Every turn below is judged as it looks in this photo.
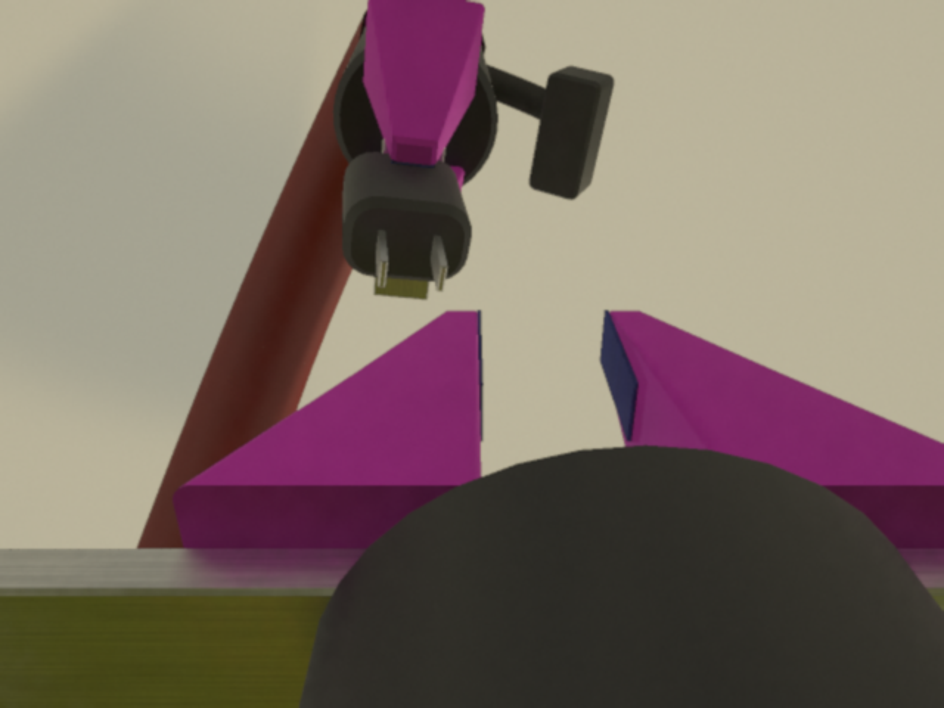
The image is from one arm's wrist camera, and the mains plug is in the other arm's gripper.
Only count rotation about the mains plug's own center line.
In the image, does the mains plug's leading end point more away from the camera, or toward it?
Toward
